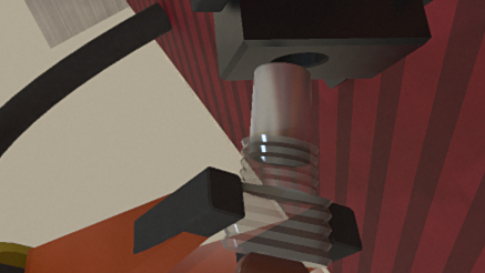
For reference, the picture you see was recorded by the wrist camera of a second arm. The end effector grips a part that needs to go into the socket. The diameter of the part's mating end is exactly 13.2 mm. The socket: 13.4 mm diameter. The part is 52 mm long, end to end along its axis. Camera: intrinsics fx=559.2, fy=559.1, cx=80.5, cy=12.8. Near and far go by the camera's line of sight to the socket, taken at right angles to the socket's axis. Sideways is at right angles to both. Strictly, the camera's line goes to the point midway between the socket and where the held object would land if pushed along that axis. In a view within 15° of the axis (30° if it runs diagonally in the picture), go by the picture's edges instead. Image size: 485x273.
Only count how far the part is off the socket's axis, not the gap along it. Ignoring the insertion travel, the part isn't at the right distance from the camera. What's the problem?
It's too close to the camera.
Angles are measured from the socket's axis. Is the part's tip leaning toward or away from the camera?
It's leaning away from the camera.
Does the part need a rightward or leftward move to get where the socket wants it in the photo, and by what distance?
Rightward, 4 mm
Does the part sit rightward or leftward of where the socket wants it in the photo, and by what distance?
Leftward, 4 mm
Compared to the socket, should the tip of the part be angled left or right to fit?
Left.
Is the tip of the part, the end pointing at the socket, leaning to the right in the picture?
Yes
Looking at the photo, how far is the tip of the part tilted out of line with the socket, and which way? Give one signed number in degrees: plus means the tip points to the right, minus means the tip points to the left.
9°
